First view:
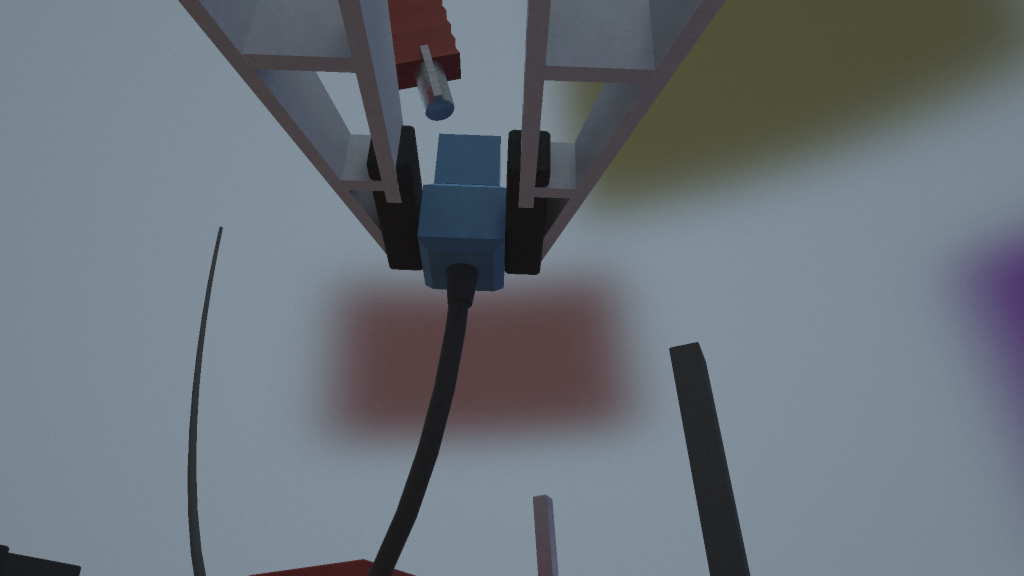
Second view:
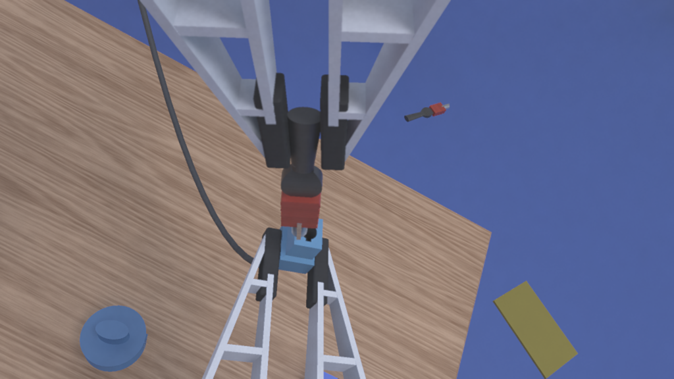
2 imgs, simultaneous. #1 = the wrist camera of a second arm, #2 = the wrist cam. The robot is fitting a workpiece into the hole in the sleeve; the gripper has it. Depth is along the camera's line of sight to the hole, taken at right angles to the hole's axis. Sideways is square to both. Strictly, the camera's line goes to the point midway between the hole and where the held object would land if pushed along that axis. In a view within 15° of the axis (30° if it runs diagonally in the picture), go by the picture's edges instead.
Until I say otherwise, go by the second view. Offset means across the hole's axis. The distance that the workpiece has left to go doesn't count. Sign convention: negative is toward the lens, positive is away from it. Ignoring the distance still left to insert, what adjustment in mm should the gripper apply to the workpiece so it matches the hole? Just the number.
6.6
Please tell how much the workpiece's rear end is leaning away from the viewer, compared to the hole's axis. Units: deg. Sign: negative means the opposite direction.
-10
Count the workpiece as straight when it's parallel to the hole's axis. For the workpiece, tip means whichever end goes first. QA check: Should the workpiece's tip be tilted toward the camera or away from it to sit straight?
The tip should be tilted 10° toward the camera.
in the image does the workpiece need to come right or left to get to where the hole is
right
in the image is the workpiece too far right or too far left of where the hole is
too far left
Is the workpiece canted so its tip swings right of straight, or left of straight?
Right
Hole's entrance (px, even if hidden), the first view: (470, 158)
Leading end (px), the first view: (439, 110)
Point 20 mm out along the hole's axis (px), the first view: (477, 77)
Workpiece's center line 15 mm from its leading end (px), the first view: (422, 51)
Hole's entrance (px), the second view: (308, 231)
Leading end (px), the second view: (299, 230)
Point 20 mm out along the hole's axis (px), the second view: (328, 207)
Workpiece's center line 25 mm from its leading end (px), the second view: (301, 196)
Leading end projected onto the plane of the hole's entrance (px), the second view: (292, 238)
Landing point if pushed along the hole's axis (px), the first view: (436, 141)
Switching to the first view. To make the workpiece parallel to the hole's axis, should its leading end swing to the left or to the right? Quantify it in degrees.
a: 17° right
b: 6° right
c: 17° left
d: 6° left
c
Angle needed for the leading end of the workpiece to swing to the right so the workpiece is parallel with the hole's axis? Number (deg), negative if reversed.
-17
